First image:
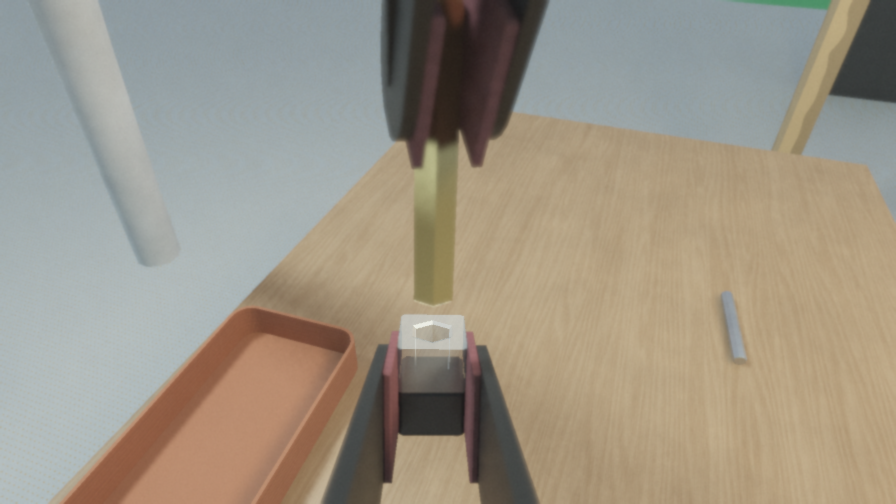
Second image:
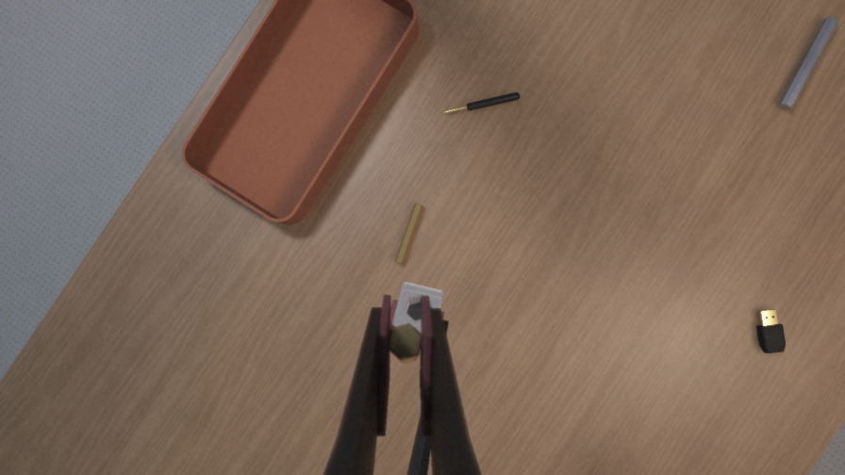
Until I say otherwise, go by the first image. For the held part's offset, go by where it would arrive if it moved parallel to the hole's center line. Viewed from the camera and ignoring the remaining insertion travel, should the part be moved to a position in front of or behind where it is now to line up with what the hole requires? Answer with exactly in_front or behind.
behind
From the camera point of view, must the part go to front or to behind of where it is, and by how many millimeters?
To behind, 18.2 mm
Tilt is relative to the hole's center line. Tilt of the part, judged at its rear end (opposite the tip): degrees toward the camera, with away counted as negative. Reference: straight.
5°
